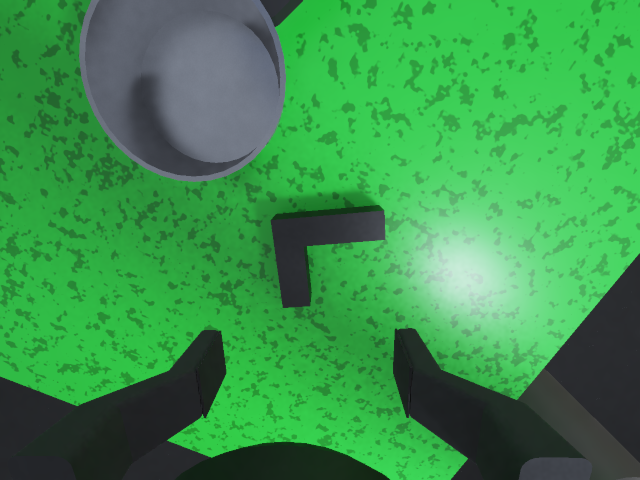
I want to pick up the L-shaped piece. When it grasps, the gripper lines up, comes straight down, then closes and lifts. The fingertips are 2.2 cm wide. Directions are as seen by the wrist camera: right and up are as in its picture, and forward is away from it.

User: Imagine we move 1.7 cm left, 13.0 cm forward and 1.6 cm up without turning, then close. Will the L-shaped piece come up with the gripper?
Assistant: Yes.

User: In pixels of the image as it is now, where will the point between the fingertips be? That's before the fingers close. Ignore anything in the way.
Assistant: (294, 278)

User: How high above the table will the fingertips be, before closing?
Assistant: 0.9 cm

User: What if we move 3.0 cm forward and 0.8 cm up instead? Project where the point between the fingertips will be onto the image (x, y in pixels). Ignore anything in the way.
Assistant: (310, 315)

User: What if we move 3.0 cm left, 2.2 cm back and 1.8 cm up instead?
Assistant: (221, 323)
